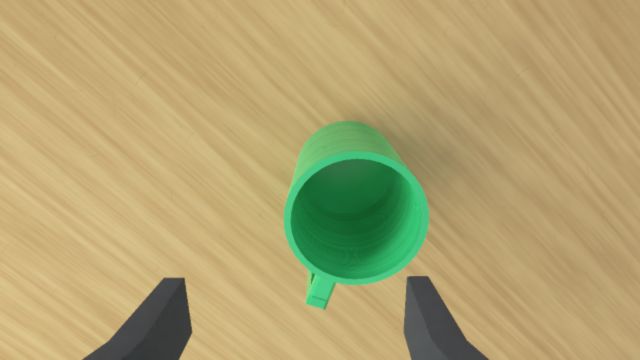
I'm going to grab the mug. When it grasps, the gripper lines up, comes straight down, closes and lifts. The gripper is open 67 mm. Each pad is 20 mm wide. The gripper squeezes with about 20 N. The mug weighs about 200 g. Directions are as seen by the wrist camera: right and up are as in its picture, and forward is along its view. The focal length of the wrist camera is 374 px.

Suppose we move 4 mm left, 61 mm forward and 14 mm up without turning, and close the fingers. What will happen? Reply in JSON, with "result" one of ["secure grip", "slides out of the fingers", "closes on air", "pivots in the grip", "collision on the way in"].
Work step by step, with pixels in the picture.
Open fingertips: (225, 233) and (367, 232)
Their height above the table: 99 mm
Way in: clear.
Between the pads: nothing. They close 8 mm short of it.
Answer: {"result": "closes on air"}

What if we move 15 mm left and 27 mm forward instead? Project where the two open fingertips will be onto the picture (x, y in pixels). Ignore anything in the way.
(175, 282) and (350, 281)

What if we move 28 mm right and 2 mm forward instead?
(280, 304) and (494, 303)

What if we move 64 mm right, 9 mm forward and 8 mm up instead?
(389, 274) and (592, 273)

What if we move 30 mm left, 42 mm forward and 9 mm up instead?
(154, 250) and (311, 249)

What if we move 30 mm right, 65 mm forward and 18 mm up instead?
(298, 223) and (437, 222)

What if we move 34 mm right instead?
(298, 306) and (515, 305)

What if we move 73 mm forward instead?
(239, 257) and (372, 256)
